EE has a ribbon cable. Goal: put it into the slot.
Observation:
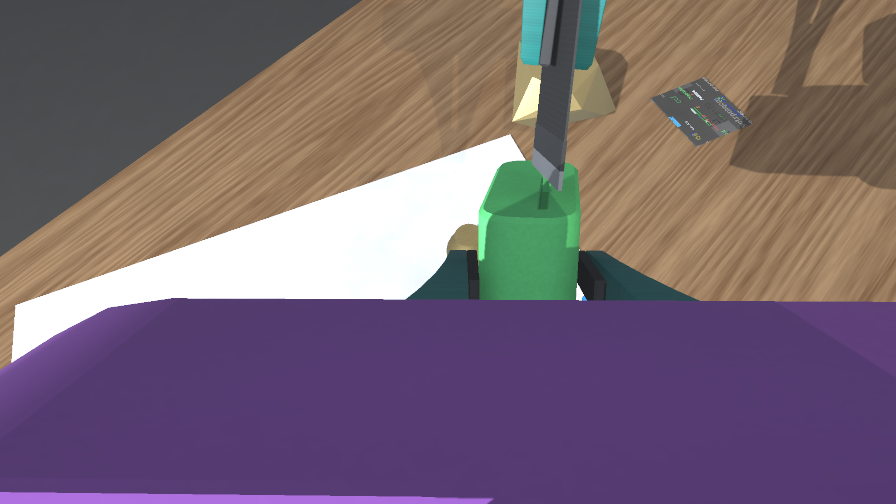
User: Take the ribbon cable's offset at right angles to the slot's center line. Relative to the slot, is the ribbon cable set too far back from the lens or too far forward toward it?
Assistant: Too far back from the lens, 4 mm.

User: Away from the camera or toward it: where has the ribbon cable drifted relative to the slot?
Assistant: Away from it

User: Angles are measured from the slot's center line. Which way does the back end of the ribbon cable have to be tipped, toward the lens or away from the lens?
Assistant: Toward the lens

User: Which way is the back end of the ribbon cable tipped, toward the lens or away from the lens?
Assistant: Away from the lens

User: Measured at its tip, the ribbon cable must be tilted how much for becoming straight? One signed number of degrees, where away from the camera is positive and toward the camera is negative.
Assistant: +1.7°

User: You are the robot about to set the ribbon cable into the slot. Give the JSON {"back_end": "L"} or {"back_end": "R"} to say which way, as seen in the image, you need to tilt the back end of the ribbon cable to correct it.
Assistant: {"back_end": "L"}

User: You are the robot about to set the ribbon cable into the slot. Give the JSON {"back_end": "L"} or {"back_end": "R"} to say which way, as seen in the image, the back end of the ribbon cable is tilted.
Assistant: {"back_end": "R"}

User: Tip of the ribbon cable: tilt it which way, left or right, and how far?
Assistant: 3.8° to the right
